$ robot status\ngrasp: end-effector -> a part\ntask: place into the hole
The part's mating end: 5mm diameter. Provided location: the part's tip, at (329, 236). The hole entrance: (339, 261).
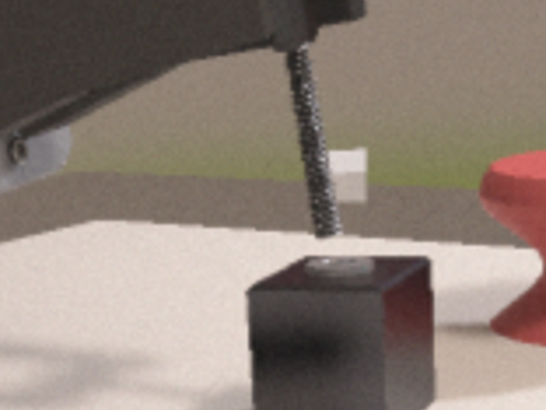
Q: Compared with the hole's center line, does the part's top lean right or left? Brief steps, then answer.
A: Leading end at (329, 236)
30 mm back along its center line: (296, 54)
If it were straight, that would be at (320, 51)
The difference has a component of 24.1 px left
At about 6.08 px/mm, that's 24.1 / 6.08 = 4.0 mm
Its top leans asin(4.0 / 30) = 8° that way, so its leading end points right
So: left

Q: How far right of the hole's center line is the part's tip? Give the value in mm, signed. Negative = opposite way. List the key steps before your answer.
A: Leading end at (329, 236), hole at (339, 261)
Gap along the axis ≈ 4.1 mm
Pushed straight in, it lands at (330, 260)
Its miss has a component of 9.4 px left
Scale that way ≈ 5.83 px/mm
Offset = 9.4 / 5.83 = 1.6 mm
So: -1.6
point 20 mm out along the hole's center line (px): (334, 140)
